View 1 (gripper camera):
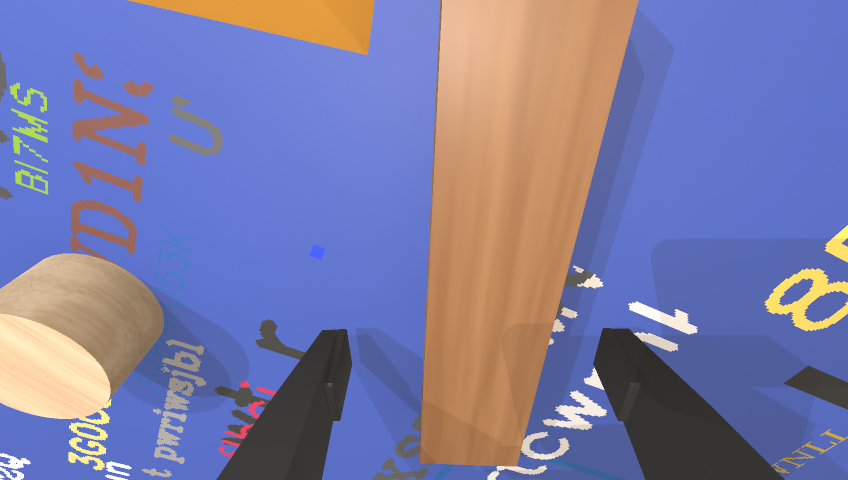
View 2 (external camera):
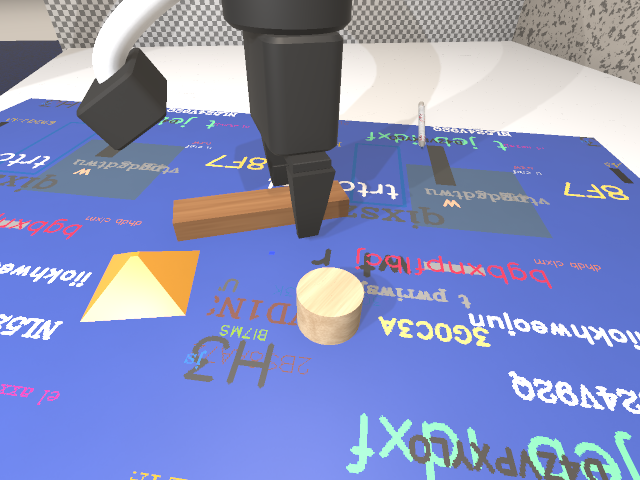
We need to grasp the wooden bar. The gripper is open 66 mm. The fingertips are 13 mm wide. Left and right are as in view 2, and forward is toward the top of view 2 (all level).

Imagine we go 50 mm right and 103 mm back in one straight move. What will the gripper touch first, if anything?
The wooden bar
